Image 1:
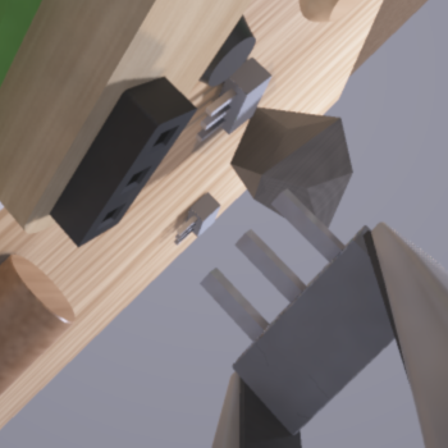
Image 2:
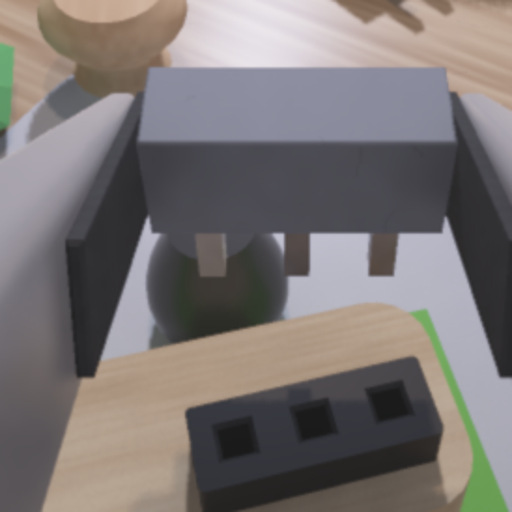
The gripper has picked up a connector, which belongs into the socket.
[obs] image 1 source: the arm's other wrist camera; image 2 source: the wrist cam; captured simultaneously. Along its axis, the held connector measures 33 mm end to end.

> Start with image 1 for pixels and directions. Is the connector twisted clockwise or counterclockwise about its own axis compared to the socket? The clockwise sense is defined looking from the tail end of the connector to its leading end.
clockwise
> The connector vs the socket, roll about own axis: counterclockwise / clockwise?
clockwise
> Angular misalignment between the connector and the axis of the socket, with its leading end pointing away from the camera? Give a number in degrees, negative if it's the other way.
0
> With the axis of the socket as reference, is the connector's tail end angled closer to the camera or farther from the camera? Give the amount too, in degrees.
0°
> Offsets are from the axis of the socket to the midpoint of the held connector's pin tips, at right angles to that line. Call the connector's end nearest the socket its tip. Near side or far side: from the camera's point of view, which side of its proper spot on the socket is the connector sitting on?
Far side
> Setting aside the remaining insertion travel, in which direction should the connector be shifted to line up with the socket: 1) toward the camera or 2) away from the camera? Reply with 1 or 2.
1
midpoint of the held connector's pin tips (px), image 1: (242, 236)
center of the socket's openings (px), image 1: (136, 179)
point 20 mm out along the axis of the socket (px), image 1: (204, 252)
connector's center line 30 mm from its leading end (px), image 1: (349, 347)
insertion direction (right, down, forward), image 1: [-0.70, -0.66, 0.27]
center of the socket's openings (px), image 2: (313, 420)
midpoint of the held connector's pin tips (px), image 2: (297, 266)
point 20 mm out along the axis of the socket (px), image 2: (315, 350)
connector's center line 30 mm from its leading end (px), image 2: (297, 122)
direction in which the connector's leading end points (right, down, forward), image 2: [0.00, 0.71, 0.71]
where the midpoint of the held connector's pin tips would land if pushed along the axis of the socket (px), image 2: (297, 347)
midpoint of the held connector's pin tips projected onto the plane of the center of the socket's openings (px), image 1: (171, 162)
